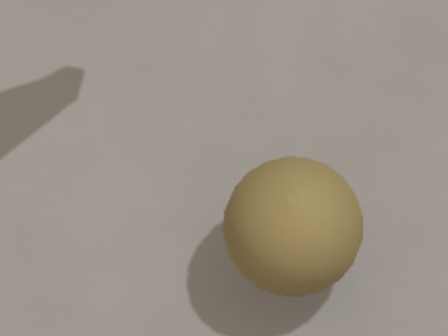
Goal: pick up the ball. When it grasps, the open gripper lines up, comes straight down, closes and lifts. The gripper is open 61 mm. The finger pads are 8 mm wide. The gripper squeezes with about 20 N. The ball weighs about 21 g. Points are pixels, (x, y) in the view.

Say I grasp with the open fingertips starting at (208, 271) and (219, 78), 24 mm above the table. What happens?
A finger catches its edge, and pushes it aside.
